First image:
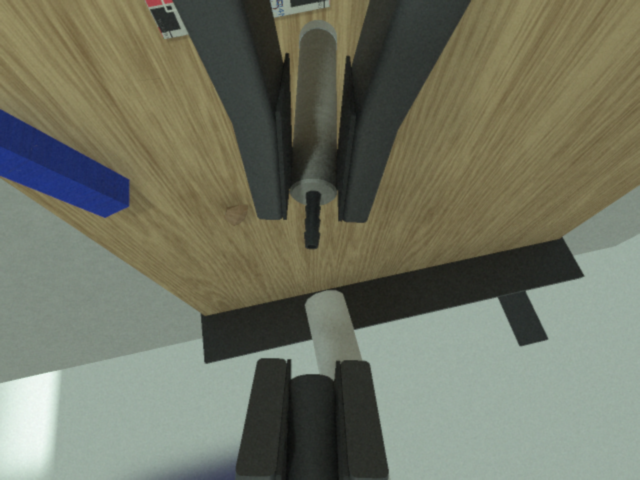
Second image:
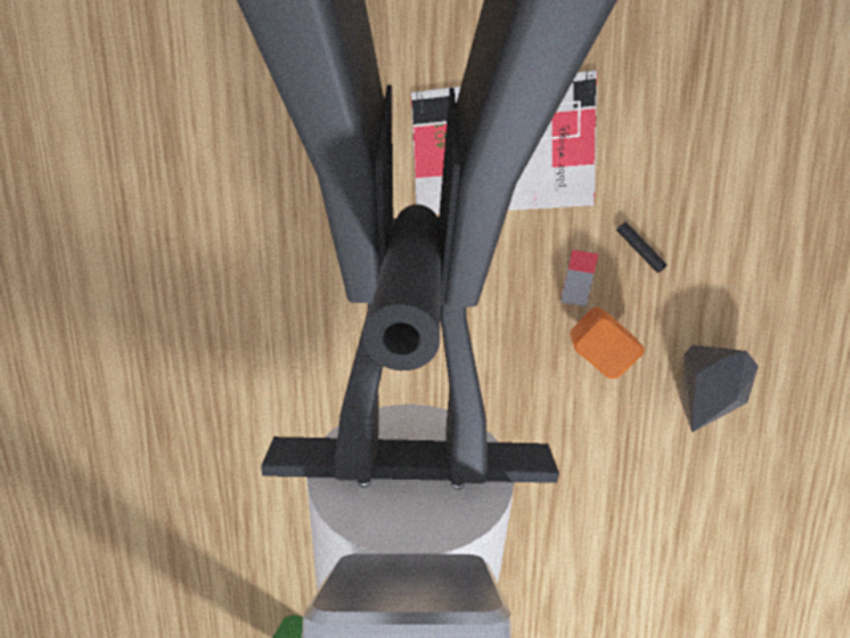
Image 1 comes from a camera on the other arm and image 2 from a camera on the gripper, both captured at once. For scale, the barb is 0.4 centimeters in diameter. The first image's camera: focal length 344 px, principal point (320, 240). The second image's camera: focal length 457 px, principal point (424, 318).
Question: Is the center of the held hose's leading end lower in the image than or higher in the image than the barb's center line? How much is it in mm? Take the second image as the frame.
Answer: 1 mm higher

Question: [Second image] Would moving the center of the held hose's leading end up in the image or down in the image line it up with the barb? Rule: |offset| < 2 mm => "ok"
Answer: ok

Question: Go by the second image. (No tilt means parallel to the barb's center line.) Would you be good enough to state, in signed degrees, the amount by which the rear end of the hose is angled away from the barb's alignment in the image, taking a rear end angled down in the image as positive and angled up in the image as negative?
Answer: +15.6°

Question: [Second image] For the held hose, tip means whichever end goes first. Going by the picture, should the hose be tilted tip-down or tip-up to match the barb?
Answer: tip-down
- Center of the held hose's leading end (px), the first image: (311, 381)
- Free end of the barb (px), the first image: (311, 246)
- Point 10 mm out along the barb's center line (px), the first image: (310, 288)
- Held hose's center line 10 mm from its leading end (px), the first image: (312, 438)
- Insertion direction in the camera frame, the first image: [0.02, -0.90, 0.43]
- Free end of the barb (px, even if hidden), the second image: (420, 228)
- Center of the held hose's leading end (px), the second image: (417, 226)
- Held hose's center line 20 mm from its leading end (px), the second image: (412, 264)
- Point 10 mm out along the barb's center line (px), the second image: (420, 230)
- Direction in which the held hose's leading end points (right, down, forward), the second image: [0.03, -0.48, 0.88]
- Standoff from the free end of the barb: 29 mm
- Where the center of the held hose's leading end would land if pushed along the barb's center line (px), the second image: (417, 222)
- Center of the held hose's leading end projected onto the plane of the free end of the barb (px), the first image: (315, 249)
